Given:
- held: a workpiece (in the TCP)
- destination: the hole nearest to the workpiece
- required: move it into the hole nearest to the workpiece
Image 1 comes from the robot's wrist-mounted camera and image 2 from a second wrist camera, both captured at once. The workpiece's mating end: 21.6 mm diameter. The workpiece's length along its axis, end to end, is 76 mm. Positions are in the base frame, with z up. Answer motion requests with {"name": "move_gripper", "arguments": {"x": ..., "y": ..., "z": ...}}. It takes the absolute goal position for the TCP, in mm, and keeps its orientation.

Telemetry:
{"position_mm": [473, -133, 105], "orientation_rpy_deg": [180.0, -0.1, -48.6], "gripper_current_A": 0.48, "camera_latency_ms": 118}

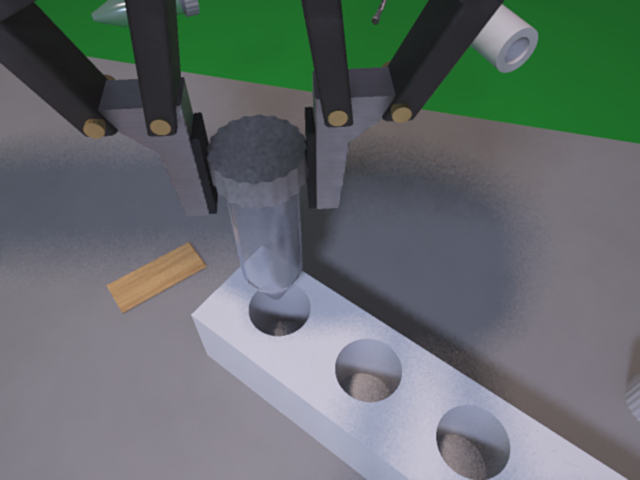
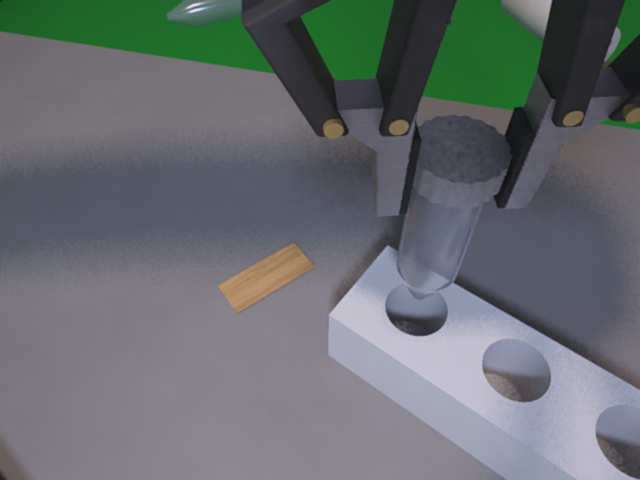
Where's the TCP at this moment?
[473, -133, 105]

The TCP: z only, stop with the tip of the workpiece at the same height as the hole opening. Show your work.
Now at [473, -133, 105]
Move by [0, 0, -11]
x: 473 + 0 = 473
y: -133 + 0 = -133
z: 105 - 11 = 94
=> {"name": "move_gripper", "arguments": {"x": 473, "y": -133, "z": 94}}
